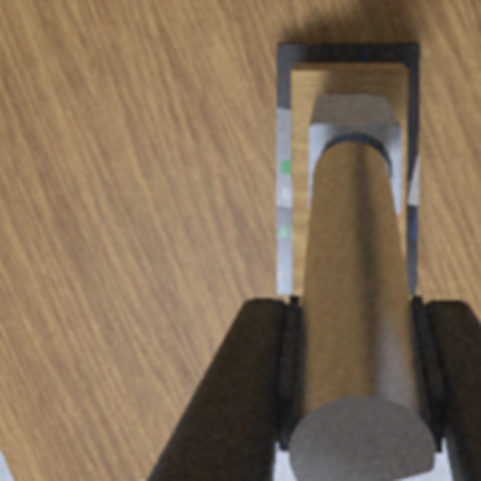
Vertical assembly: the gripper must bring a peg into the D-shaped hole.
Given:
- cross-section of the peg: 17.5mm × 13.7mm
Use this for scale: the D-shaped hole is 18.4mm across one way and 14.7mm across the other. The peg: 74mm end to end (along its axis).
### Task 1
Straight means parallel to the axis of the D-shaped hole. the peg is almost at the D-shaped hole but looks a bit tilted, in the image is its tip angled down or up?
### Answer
its tip is angled up.
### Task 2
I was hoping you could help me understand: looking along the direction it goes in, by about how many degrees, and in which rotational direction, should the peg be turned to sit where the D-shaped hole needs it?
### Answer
21° clockwise
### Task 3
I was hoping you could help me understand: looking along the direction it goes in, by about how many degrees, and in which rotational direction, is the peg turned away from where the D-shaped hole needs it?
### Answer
21° counterclockwise
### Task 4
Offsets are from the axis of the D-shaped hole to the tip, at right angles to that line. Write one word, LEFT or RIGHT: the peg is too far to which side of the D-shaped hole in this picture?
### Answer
LEFT
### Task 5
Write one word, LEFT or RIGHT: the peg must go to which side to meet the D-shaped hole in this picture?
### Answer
RIGHT
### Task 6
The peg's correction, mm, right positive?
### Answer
1 mm
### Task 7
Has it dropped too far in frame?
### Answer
No
